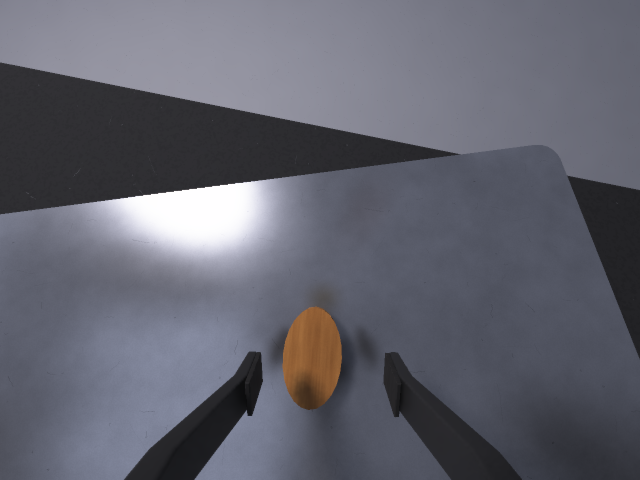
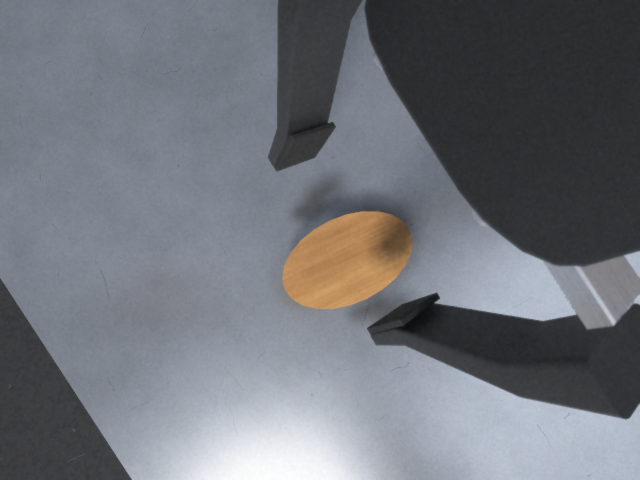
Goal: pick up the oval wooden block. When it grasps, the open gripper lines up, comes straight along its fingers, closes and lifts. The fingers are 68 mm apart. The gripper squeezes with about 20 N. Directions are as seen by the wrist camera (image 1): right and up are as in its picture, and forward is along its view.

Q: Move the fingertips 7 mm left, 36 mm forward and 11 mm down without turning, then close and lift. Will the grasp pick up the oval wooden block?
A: Yes

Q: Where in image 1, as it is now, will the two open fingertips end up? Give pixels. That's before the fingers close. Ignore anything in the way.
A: (263, 355) and (360, 355)
